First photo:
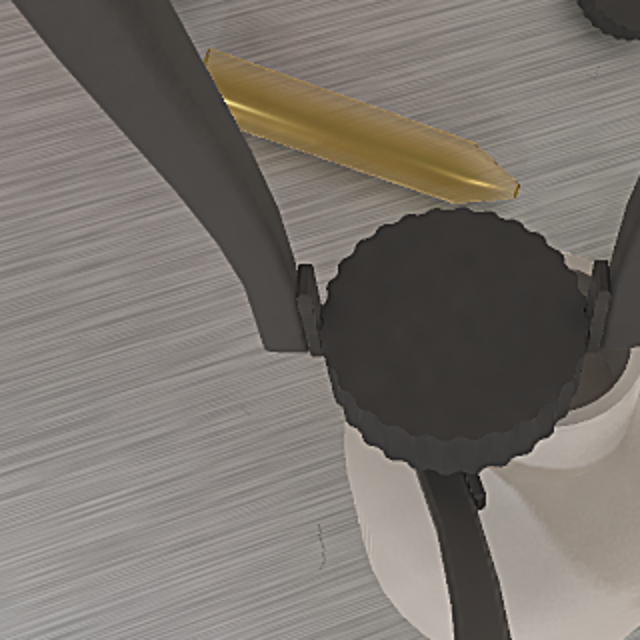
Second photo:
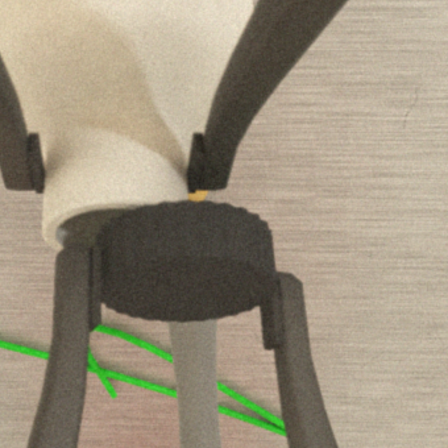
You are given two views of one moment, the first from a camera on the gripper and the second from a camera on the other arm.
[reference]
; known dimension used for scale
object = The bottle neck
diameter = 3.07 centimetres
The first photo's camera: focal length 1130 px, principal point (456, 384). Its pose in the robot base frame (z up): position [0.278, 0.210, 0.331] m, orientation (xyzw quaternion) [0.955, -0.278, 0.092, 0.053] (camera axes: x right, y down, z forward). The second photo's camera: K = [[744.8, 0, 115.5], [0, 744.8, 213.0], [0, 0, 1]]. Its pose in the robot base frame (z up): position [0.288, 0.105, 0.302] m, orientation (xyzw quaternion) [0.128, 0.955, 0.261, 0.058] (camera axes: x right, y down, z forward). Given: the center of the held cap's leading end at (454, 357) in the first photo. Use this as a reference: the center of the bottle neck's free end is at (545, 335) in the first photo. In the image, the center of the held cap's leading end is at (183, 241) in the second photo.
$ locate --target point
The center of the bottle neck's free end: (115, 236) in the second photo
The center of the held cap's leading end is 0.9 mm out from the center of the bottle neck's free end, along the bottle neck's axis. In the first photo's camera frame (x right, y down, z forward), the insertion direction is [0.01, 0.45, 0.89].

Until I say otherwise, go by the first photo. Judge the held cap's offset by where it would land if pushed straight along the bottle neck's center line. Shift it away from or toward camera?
Away
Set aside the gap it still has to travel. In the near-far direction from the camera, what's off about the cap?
It's too near the camera.
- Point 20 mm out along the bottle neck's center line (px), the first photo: (556, 261)
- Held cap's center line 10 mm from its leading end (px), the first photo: (454, 323)
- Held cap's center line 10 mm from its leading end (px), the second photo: (185, 285)
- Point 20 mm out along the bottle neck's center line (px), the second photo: (115, 328)
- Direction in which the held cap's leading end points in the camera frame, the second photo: [0.00, -0.89, 0.46]
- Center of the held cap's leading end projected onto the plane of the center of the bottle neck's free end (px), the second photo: (182, 237)
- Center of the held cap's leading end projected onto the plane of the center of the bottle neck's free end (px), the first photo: (454, 360)
